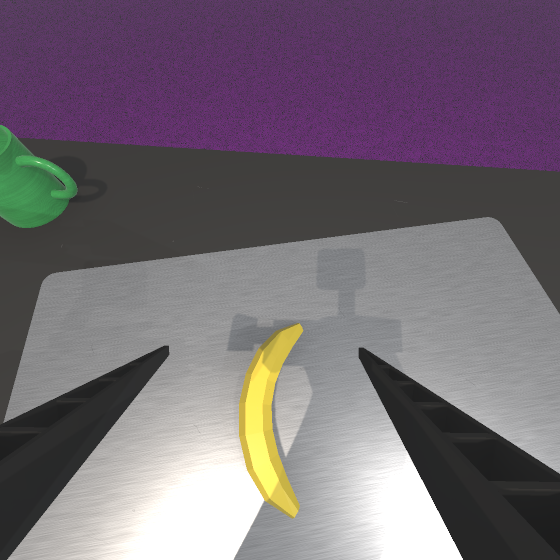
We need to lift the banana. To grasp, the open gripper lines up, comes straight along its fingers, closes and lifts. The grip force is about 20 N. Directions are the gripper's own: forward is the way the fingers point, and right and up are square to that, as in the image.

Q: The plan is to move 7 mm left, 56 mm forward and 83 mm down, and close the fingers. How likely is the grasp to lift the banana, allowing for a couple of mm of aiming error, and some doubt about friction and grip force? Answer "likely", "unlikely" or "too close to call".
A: likely

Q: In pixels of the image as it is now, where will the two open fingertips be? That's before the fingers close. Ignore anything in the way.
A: [196, 418] and [324, 420]

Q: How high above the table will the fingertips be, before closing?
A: 8 mm
